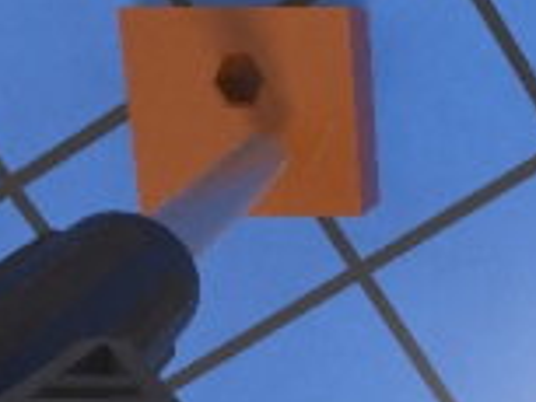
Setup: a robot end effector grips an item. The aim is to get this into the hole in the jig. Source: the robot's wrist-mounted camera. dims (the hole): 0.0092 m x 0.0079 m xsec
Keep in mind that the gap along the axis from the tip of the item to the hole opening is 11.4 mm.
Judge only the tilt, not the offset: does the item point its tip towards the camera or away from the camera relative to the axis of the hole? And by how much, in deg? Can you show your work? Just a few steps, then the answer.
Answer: Tip at [265, 155]
50 mm back along its center line: [190, 223]
If it were straight, that would be at [171, 188]
The difference has a component of 7.2 px towards the camera
At about 7.07 px/mm, that's 7.2 / 7.07 = 1.0 mm
Its tail end leans asin(1.0 / 50) = 1° that way, so its tip points away from the camera
Answer: Away, 1 degree
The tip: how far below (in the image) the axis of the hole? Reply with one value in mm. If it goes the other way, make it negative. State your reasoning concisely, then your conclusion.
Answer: Tip at [265, 155], hole at [236, 80]
Gap along the axis ≈ 11.4 mm
Pushed straight in, it lands at [281, 150]
Its miss has a component of 77.6 px down in the image
Scale that way ≈ 5.58 px/mm
Offset = 77.6 / 5.58 = 13.9 mm
Answer: 13.9
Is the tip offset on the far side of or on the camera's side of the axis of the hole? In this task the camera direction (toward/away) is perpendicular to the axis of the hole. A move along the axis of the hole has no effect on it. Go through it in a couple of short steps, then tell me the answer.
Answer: Tip at [265, 155], hole at [236, 80]
Gap along the axis ≈ 11.4 mm
Pushed straight in, it lands at [281, 150]
Its miss has a component of 23.5 px towards the camera
Scale that way ≈ 5.32 px/mm
Offset = 23.5 / 5.32 = 4.4 mm
Answer: Camera's side
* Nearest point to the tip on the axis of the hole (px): [218, 82]
